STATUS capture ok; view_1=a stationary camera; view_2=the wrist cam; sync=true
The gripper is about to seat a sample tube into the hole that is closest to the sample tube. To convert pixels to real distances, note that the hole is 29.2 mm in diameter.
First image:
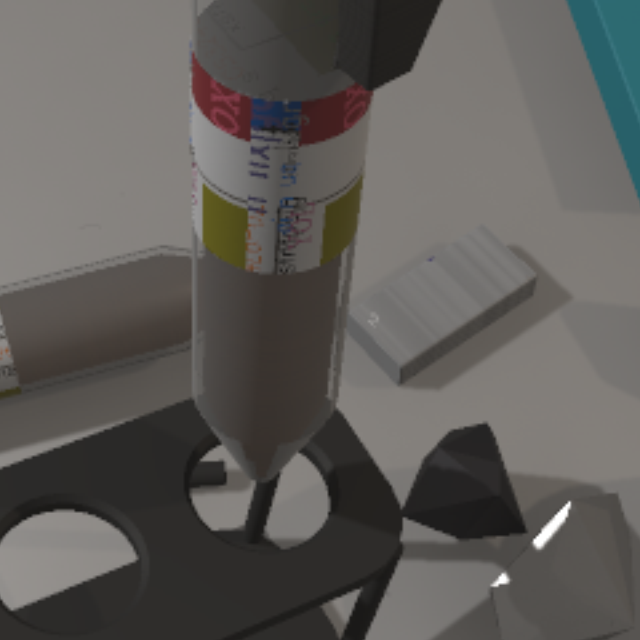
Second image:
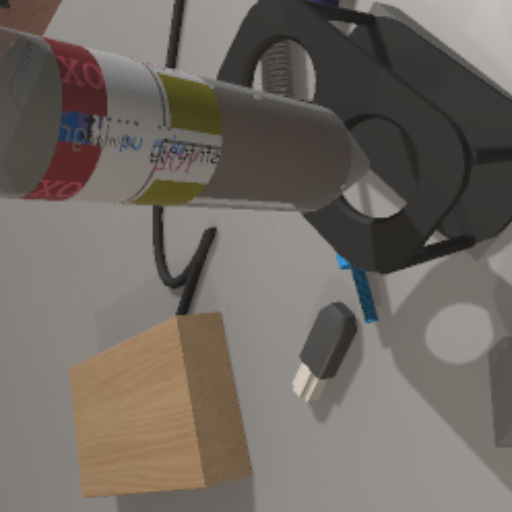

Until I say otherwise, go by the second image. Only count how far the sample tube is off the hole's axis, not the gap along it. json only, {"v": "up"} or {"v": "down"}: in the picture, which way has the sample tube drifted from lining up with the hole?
{"v": "up"}

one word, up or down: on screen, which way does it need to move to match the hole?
down

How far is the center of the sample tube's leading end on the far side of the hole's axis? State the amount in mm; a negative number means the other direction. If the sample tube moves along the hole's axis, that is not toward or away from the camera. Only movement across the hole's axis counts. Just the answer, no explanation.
-0.2

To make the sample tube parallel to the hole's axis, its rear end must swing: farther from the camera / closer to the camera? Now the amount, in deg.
Farther, 1 degree

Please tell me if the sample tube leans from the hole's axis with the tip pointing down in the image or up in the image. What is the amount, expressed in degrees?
Down, 7 degrees
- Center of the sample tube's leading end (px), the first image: (260, 468)
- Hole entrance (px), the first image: (262, 485)
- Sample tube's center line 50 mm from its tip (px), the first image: (270, 292)
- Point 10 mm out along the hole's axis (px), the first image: (269, 457)
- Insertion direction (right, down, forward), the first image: [-0.12, 0.51, 0.85]
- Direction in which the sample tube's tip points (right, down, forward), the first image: [-0.01, 0.56, 0.83]
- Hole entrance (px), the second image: (369, 169)
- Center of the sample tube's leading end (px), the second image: (359, 166)
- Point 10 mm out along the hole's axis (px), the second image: (349, 171)
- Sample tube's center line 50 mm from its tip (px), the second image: (237, 148)
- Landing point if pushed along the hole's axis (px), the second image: (369, 165)
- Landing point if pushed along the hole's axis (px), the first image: (257, 482)
